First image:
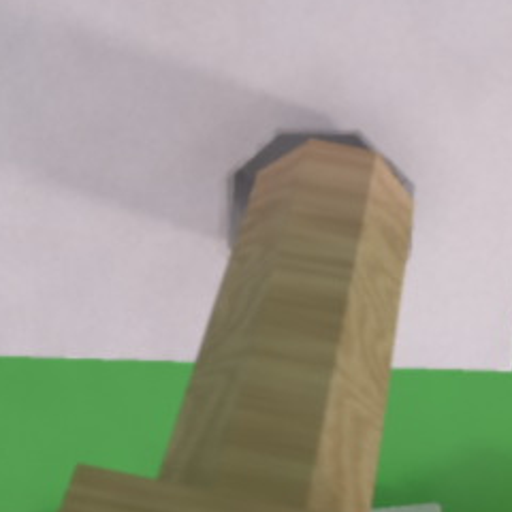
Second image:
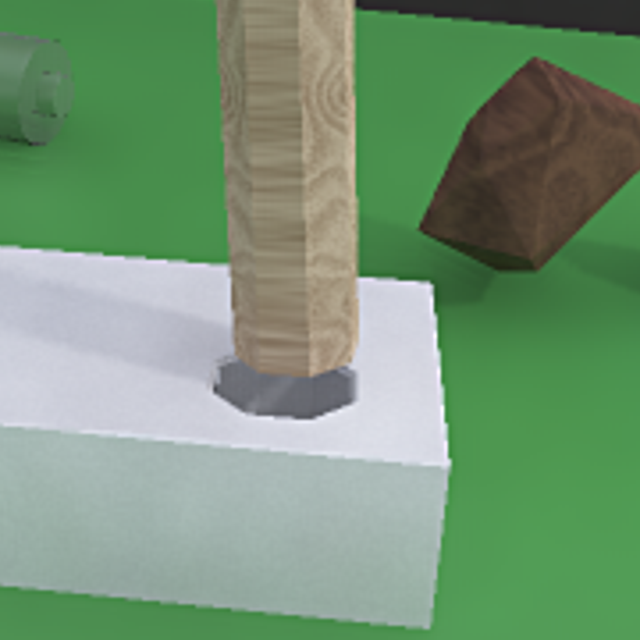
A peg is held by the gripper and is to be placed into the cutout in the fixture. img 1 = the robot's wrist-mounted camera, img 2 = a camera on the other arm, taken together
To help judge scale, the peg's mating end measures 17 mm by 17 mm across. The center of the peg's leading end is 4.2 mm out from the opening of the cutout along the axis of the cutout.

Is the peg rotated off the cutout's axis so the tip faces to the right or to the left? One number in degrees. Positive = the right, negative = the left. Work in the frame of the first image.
+6

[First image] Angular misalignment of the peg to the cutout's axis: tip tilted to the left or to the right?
right

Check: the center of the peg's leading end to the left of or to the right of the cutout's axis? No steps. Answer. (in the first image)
right

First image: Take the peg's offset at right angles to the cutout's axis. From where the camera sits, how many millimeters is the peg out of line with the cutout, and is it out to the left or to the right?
1.6 mm, to the right

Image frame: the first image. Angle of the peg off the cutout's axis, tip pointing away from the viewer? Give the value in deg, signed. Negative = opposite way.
0

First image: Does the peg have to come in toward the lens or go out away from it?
out
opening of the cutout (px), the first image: (315, 219)
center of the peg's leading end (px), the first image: (330, 216)
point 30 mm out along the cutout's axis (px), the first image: (311, 353)
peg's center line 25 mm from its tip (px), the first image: (303, 328)
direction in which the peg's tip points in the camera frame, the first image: [0.16, -0.46, 0.88]
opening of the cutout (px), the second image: (283, 380)
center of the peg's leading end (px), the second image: (297, 347)
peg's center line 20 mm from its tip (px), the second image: (292, 219)
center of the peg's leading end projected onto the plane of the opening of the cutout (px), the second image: (295, 373)
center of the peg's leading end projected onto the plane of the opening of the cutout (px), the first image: (330, 200)

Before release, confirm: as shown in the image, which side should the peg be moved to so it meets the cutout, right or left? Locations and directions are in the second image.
Left
